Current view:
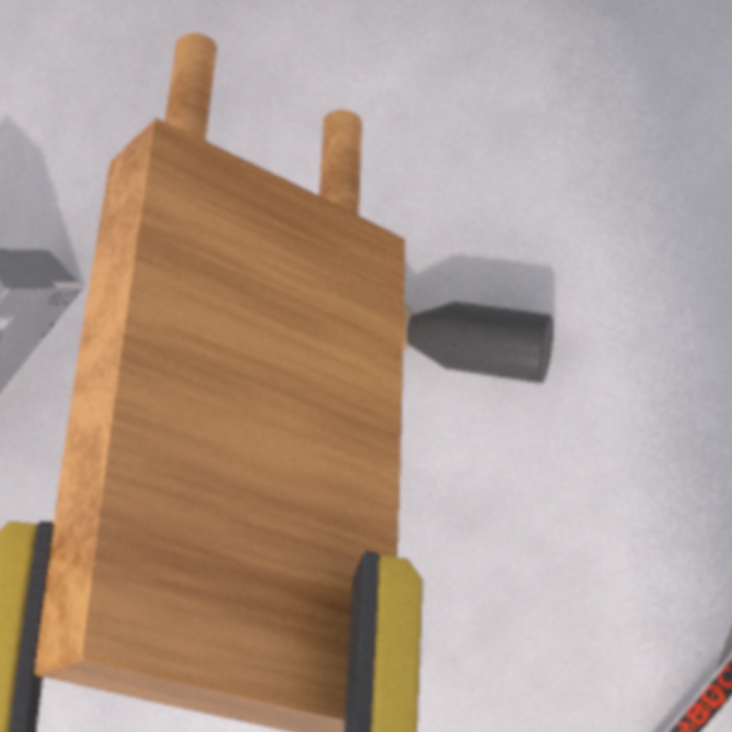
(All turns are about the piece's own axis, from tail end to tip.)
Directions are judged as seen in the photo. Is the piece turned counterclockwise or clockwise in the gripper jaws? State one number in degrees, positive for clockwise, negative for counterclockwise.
31

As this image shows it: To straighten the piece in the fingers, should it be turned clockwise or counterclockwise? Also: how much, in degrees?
Counterclockwise, 31°
